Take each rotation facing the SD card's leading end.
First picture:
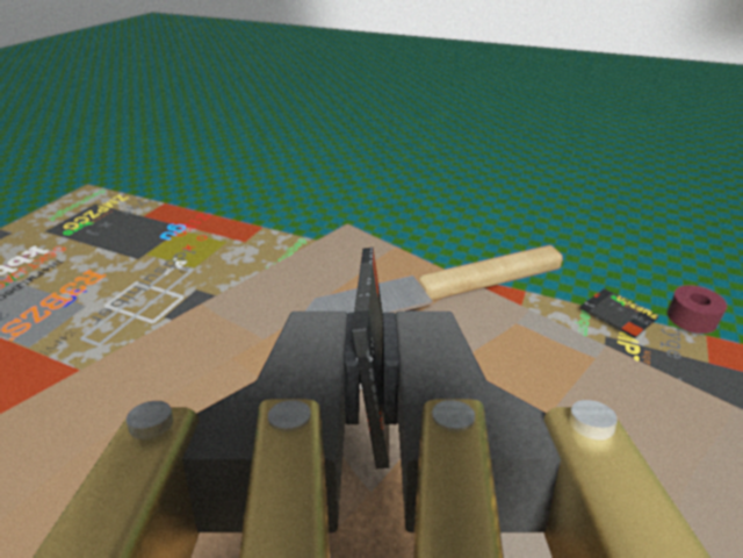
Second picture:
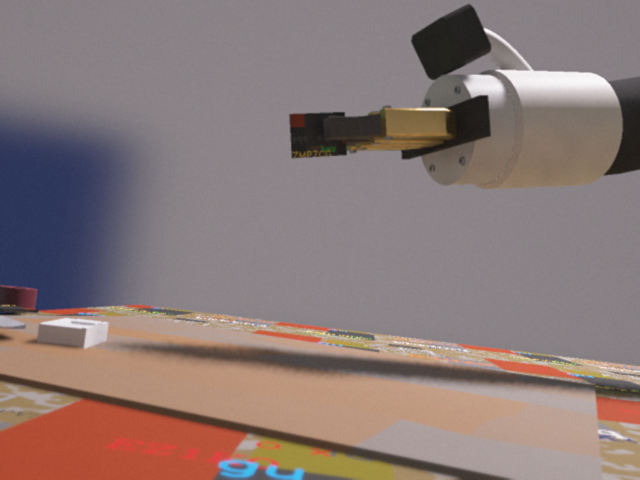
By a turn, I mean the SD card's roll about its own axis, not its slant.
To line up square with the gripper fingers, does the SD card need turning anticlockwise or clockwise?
Anticlockwise

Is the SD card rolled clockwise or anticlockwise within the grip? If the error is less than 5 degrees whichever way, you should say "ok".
Clockwise

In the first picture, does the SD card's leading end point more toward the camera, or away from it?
Away
